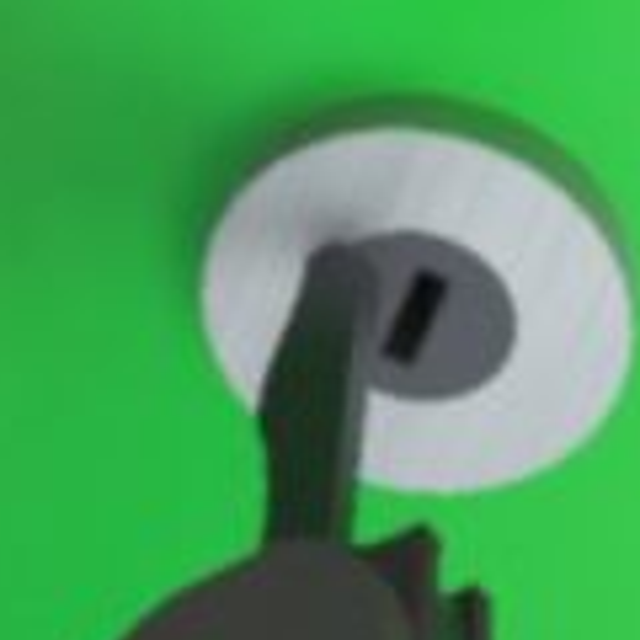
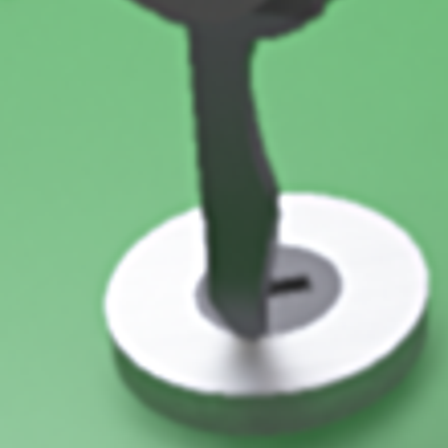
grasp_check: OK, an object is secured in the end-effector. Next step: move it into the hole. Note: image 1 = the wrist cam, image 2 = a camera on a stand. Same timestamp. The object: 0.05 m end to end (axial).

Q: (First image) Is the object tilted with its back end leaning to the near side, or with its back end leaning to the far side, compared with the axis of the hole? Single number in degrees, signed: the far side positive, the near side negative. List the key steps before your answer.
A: If it were straight, the object would be seen about 36° from end-on
It's seen about 38° from end-on
Its back end leans 38 - 36 = 2° to the far side, so its tip points to the near side
=> +2
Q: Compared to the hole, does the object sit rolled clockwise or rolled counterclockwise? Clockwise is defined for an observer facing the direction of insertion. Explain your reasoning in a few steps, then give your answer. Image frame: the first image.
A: Across its tip, its midline runs from [315, 264] to [343, 250]
Matched to the hole, that would run from [324, 270] to [335, 244]
So it's rolled about 36° clockwise
=> clockwise
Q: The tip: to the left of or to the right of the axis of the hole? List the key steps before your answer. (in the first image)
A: Tip at [329, 257], hole at [415, 317]
Gap along the axis ≈ 0.7 mm
Pushed straight in, it lands at [332, 251]
Its miss has a component of 99.6 px left
Scale that way ≈ 16.1 px/mm
Offset = 99.6 / 16.1 = 6.2 mm
=> left
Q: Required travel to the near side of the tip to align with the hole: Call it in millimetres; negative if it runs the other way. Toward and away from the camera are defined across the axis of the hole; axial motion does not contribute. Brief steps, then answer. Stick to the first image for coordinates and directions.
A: The first image: tip at [329, 257], hole at [415, 317]
The second image: tip at [251, 334], hole at [268, 289]
Let g be the gap along the axis, d the offset away from the first image's camera, and s the offset to the right in the first image
s ≈ -6.2 mm
In the first image it looks -2.0 mm out along the axis: 0.6 g + 0.8 d + 0.02 s = -2.0
In the second image it looks -1.6 mm across the axis (right is positive): 0.98 d - 0.2 s = -1.6
Solving: g = 0.7 mm, d = -2.9 mm
=> -2.9
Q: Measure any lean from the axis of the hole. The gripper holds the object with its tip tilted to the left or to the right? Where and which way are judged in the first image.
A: The tip is tilted to the left.
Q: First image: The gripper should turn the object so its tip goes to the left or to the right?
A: So the tip goes to the right.
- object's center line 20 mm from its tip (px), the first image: [299, 482]
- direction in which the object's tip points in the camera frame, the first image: [0.00, -0.45, 0.89]
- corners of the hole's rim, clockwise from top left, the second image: [223, 287], [308, 274], [312, 290], [227, 304]
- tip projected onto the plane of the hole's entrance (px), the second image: [252, 340]
